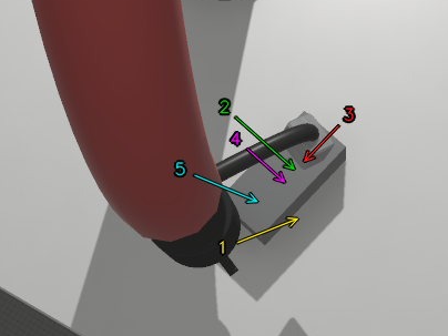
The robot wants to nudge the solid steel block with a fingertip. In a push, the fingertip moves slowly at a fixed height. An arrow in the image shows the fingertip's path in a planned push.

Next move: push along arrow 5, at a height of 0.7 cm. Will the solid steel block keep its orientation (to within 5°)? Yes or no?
No
